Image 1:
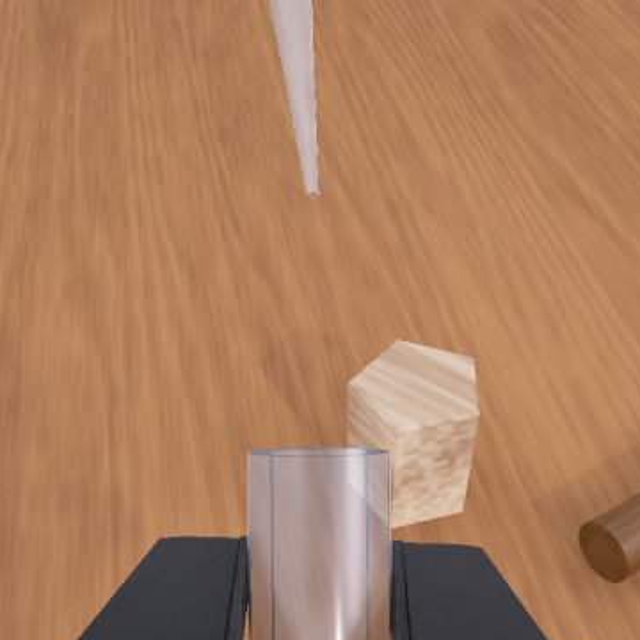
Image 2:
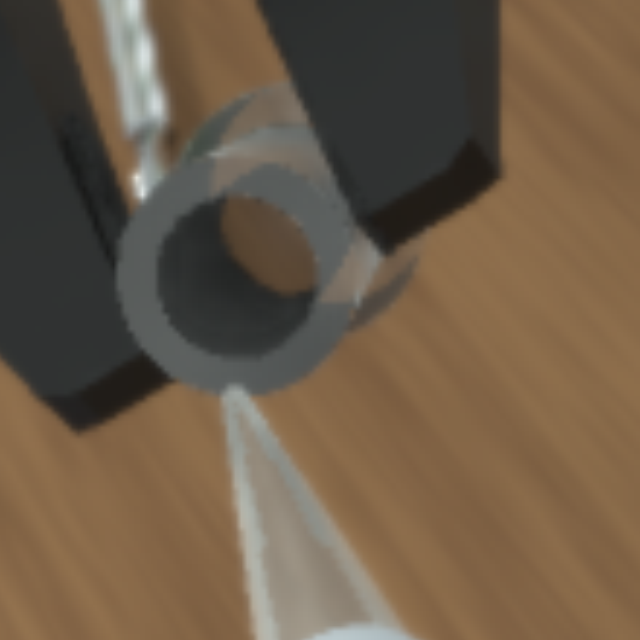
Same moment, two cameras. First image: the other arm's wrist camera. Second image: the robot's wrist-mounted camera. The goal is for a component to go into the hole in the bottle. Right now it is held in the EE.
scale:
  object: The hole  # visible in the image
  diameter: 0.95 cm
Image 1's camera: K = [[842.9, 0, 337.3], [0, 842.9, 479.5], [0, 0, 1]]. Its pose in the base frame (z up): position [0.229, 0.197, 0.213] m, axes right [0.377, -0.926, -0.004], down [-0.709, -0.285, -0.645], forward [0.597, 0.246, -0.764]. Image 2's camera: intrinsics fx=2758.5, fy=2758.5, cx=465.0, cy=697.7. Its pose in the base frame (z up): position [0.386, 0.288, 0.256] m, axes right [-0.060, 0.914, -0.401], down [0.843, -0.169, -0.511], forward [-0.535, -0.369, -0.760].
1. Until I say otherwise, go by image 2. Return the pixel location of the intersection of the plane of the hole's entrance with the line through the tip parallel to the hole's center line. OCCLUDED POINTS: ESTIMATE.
[278, 334]

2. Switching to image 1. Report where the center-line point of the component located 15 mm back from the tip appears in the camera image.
[299, 77]

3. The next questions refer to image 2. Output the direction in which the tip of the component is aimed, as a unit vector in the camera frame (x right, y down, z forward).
[-0.19, -0.39, 0.90]

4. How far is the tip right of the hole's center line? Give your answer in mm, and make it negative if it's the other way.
+2.4

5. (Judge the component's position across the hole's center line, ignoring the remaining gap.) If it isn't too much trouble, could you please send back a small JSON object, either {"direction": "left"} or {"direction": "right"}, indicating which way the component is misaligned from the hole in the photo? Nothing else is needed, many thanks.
{"direction": "right"}

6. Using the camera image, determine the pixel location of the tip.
[234, 398]

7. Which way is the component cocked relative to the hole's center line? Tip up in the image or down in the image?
up

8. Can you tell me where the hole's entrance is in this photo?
[236, 277]

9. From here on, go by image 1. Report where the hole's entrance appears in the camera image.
[318, 452]

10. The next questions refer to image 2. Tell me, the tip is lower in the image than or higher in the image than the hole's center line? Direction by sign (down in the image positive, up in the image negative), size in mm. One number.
+3.4

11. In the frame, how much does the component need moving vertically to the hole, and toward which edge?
3.4 mm, toward the top edge

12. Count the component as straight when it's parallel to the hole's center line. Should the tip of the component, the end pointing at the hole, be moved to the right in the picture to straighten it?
Yes

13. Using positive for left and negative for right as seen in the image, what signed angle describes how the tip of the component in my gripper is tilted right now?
11.6°

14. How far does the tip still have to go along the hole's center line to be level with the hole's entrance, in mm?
27.3 mm

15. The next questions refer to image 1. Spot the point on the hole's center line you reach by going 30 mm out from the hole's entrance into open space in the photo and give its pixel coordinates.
[315, 154]

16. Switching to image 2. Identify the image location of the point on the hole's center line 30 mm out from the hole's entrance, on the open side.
[178, 336]

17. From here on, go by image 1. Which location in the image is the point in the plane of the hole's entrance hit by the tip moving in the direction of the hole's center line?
[315, 455]

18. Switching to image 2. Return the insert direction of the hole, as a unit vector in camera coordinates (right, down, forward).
[0.01, -0.24, 0.97]

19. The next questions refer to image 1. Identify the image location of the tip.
[312, 195]
